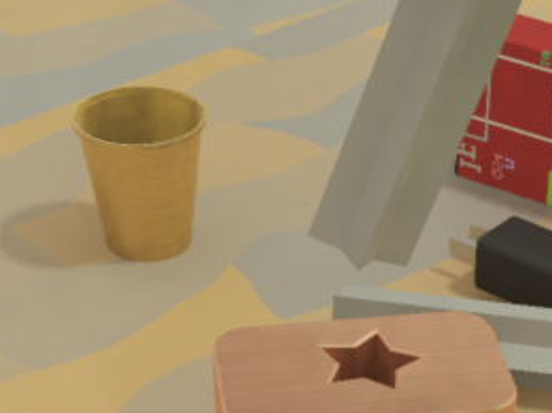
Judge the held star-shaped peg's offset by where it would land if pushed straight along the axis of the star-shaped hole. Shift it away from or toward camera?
Toward
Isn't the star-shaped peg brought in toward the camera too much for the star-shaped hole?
No
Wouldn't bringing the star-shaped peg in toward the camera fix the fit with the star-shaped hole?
Yes
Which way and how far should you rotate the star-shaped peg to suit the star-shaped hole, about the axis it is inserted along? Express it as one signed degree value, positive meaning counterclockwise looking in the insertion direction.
+26.7°
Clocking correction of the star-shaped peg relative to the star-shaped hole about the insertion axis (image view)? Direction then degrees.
CCW 26.7 deg
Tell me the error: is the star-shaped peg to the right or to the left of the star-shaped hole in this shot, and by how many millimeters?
To the left, 3.6 millimeters
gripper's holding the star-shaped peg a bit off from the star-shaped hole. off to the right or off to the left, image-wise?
to the left
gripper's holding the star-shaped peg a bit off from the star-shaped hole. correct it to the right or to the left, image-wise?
to the right
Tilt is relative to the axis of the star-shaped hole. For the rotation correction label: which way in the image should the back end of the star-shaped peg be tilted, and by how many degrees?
Left, 19.5°
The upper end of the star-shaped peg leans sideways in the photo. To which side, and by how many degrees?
Right, 19.5°
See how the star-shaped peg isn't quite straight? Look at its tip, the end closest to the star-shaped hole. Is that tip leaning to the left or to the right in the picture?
Left
